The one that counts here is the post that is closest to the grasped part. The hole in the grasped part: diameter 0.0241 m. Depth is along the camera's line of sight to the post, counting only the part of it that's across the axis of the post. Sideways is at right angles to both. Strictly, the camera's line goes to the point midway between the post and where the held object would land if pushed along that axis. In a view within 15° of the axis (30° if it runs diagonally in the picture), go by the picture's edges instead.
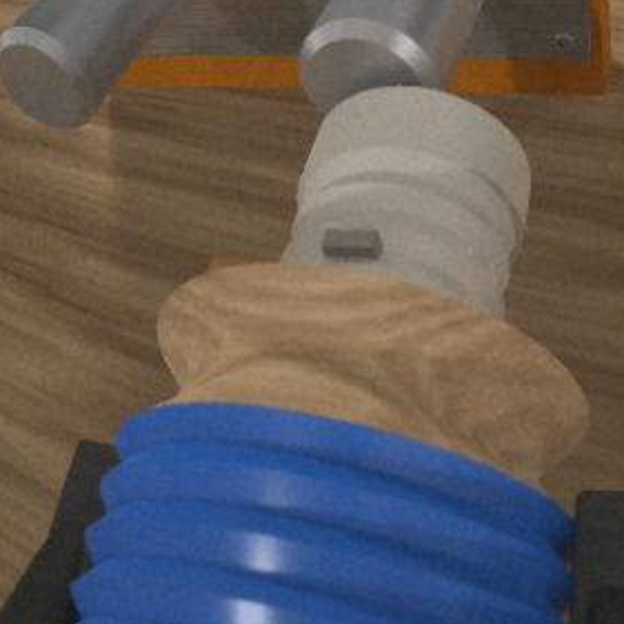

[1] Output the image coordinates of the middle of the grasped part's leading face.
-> [422, 168]

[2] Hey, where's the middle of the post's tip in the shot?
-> [364, 91]

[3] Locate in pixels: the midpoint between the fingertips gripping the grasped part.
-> [346, 494]

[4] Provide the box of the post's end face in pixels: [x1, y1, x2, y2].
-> [306, 39, 425, 139]

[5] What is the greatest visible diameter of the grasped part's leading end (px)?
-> 218 px

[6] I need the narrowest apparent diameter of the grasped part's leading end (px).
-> 147 px

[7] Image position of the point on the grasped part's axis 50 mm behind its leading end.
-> [350, 481]

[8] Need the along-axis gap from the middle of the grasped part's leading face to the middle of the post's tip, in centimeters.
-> 0.14 cm

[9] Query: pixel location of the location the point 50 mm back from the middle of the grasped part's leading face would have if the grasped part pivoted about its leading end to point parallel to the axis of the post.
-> [322, 469]

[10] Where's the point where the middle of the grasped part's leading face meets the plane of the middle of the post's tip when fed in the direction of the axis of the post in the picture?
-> [424, 162]

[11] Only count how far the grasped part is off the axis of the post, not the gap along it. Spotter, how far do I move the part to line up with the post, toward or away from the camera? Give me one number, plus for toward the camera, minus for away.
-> +8.4 mm

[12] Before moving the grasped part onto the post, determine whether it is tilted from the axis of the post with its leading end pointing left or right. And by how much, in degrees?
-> left, 4°

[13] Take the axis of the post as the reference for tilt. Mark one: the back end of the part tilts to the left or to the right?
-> right

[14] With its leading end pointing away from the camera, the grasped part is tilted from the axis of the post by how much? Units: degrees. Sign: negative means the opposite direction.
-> -1

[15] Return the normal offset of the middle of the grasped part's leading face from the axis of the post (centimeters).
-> 1.49 cm
